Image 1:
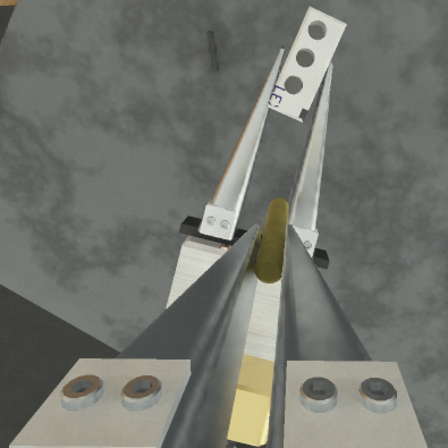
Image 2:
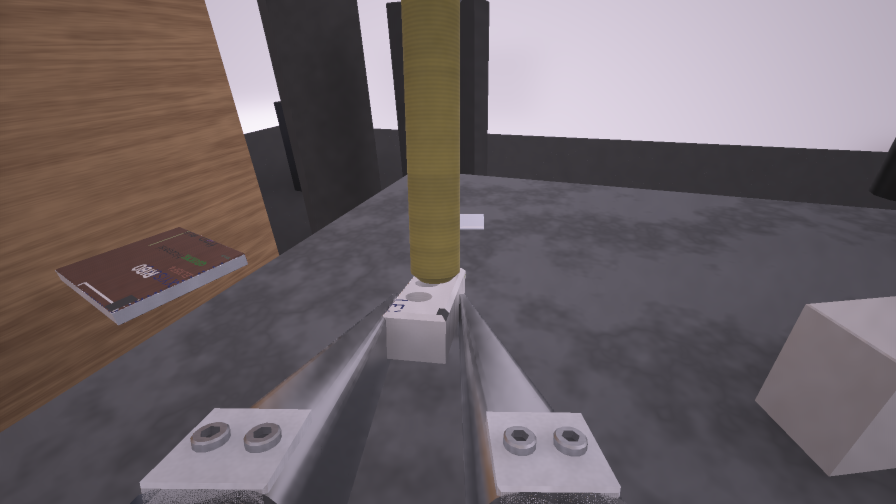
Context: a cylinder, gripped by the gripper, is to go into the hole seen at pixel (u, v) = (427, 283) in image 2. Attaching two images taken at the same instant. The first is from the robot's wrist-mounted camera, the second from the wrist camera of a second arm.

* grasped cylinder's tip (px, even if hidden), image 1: [279, 206]
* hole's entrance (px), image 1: [305, 57]
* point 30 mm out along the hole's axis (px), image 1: [307, 52]
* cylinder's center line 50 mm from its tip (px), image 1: [273, 241]
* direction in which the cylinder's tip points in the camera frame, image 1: [-0.01, -0.17, 0.99]
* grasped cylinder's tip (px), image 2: [435, 278]
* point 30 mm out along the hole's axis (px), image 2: [427, 213]
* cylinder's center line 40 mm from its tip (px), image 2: [431, 63]
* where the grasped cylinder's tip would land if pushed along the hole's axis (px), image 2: [435, 398]
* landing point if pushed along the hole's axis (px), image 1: [280, 193]
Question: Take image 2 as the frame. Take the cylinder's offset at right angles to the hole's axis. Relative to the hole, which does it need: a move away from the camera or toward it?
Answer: away
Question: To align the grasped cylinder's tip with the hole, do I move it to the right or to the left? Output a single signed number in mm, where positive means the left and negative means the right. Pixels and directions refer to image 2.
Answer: 2.2
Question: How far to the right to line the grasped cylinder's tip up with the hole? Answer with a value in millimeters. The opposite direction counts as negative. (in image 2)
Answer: -2.2
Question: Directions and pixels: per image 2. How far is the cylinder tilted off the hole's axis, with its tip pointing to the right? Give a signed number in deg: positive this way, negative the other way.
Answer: 1
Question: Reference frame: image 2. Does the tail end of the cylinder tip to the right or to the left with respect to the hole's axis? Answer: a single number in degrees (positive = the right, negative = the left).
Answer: -1
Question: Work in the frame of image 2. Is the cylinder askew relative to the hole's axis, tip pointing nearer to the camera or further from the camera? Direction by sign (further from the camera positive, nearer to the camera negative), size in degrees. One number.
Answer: 1
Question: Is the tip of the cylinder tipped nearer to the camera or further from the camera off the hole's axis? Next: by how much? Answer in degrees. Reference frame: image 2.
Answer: further, 1 degree
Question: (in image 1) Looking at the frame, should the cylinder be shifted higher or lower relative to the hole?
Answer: Higher
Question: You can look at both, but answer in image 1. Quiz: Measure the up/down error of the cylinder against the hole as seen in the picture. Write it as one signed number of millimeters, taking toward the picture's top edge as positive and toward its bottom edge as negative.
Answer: -76.3 mm
